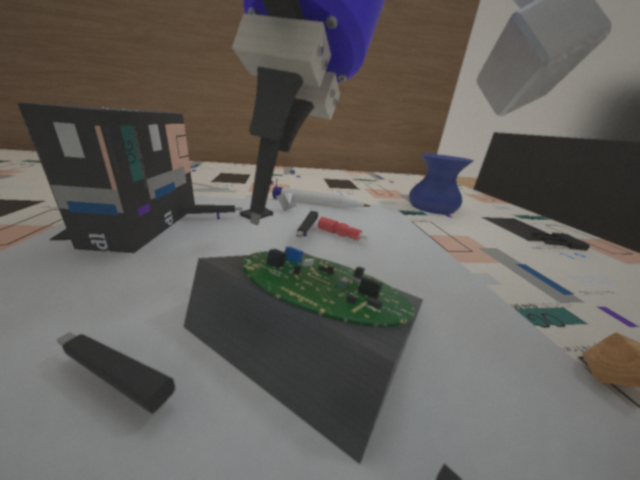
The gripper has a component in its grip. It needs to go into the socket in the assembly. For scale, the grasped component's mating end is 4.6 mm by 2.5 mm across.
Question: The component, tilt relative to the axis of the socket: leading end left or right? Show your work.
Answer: Leading end at [254, 223]
30 mm back along its center line: [264, 173]
If it were straight, that would be at [266, 173]
The difference has a component of 1.9 px left
At about 1.83 px/mm, that's 1.9 / 1.83 = 1.0 mm
Its tail end leans asin(1.0 / 30) = 2° that way, so its leading end points right
So: Right
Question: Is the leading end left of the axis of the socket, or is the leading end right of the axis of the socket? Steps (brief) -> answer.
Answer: Leading end at [254, 223], socket at [278, 251]
Gap along the axis ≈ 9.5 mm
Pushed straight in, it lands at [250, 239]
Its miss has a component of 29.7 px left
Scale that way ≈ 1.77 px/mm
Offset = 29.7 / 1.77 = 16.8 mm
So: Left
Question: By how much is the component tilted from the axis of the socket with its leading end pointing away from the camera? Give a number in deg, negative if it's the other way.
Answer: 11
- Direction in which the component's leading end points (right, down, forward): [-0.26, 0.91, 0.32]
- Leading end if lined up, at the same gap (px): [282, 234]
